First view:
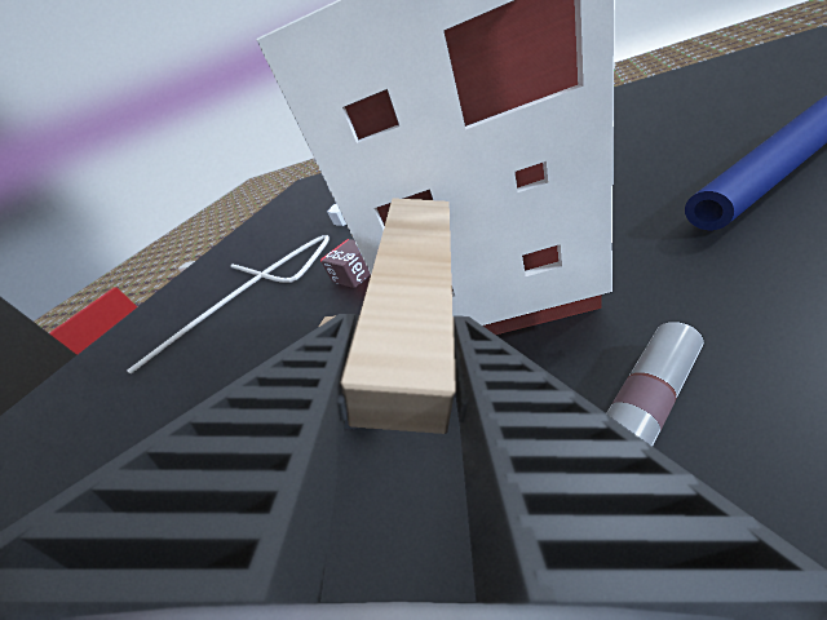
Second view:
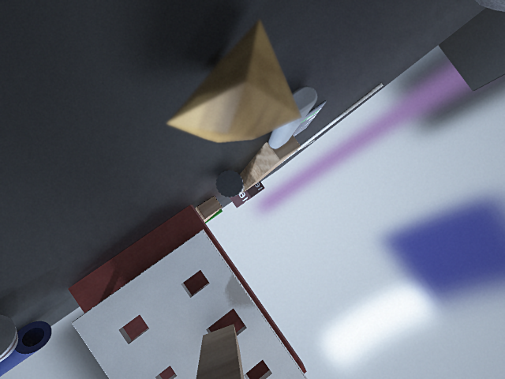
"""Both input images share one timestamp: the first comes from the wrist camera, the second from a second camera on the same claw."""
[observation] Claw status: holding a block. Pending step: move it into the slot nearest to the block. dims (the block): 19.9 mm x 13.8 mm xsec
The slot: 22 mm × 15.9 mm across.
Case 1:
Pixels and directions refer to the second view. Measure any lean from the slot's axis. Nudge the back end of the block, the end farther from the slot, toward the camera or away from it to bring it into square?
Away from it
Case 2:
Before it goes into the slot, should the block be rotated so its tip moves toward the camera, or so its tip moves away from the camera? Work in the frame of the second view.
It should be rotated so its tip moves toward the camera.
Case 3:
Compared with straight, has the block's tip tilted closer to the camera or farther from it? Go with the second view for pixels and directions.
Farther from the camera.
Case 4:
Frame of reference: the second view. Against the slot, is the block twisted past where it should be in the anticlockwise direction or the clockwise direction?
clockwise
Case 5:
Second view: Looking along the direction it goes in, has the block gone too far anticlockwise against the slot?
No
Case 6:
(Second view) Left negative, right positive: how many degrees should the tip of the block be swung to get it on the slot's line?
3°
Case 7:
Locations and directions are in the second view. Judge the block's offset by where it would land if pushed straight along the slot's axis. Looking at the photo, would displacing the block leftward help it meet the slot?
No
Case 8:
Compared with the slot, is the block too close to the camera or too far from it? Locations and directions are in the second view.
Too far
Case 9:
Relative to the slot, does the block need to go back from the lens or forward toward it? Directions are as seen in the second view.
Forward toward the lens, 4 mm.
